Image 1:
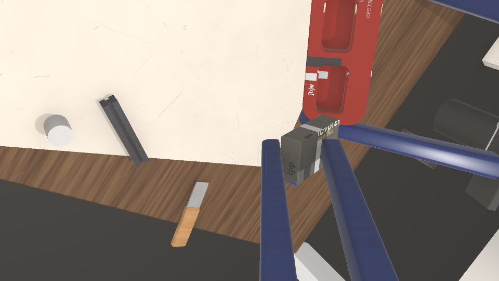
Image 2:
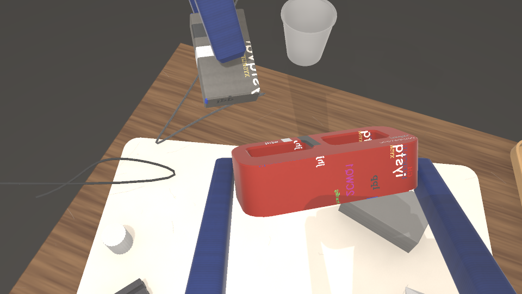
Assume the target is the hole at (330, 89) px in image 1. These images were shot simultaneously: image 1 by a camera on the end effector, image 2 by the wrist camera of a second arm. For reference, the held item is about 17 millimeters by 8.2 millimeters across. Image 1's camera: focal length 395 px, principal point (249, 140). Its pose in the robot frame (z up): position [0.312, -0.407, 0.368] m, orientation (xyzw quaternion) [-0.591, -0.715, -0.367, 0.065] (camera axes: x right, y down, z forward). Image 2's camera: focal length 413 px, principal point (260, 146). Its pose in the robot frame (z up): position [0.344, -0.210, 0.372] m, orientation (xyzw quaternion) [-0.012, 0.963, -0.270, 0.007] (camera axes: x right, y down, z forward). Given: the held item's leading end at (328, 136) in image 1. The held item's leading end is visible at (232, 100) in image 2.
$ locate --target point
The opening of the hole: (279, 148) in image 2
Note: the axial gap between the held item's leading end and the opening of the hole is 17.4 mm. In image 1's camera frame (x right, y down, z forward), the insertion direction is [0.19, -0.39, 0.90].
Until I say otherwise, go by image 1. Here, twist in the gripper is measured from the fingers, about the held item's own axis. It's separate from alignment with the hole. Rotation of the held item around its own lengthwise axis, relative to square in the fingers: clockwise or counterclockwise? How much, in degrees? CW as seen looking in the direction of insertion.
1° clockwise
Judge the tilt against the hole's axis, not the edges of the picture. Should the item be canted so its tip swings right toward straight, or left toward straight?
Left
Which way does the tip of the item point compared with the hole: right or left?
Right
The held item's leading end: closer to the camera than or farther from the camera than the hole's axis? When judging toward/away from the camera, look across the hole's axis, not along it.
Farther
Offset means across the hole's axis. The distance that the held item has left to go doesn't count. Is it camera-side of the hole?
No.
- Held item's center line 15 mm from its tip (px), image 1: (308, 148)
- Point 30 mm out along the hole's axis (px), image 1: (330, 113)
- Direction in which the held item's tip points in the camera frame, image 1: [0.62, -0.32, 0.72]
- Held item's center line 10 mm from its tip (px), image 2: (226, 70)
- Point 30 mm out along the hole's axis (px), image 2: (272, 54)
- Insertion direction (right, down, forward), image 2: [0.09, 0.96, 0.26]
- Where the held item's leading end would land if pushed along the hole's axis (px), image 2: (238, 154)
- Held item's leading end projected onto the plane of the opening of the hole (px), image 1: (328, 120)
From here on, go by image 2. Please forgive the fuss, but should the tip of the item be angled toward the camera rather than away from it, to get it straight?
No
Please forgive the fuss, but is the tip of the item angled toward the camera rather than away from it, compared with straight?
Yes
